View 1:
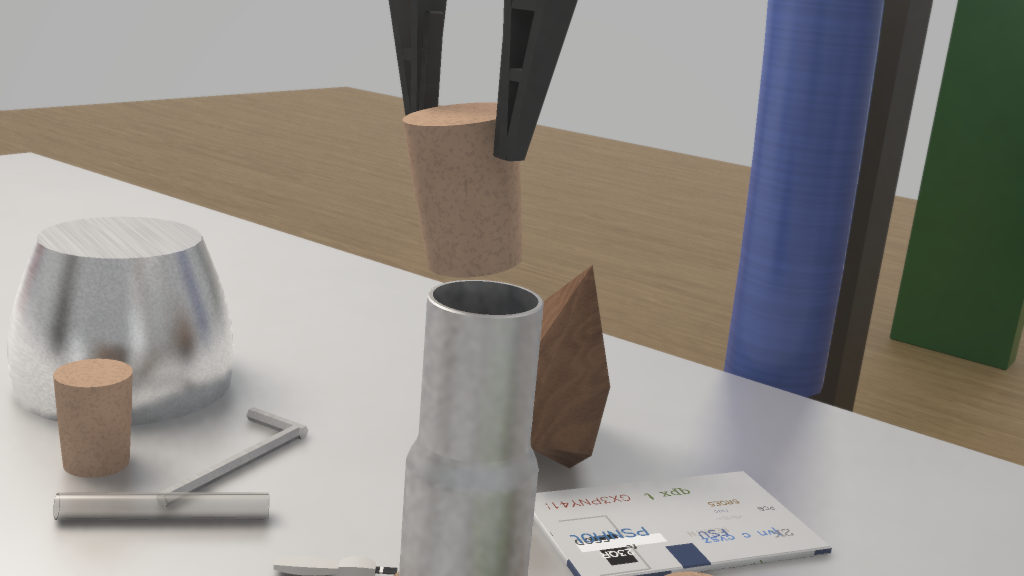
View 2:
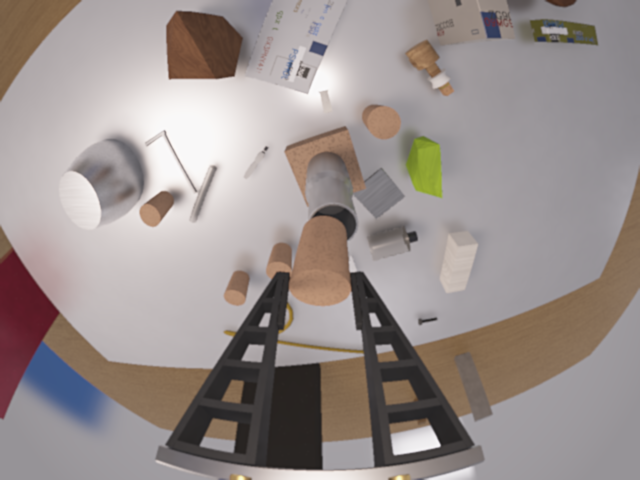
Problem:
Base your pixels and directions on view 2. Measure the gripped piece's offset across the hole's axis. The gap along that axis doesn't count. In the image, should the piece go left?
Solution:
No
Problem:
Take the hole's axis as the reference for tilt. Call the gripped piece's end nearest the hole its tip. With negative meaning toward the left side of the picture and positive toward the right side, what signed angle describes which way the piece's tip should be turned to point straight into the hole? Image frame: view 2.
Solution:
-5°
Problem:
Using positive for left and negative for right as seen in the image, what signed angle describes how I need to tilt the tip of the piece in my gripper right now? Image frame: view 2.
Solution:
5°
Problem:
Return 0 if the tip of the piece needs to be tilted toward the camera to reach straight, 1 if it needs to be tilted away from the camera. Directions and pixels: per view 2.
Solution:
1
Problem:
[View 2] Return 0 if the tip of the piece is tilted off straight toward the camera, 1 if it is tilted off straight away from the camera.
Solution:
0
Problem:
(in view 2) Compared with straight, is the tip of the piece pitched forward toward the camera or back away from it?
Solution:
The tip is pitched forward toward the camera.
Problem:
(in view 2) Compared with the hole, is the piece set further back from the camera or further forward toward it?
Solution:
Further forward
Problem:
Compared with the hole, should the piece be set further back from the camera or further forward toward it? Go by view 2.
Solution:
Further back
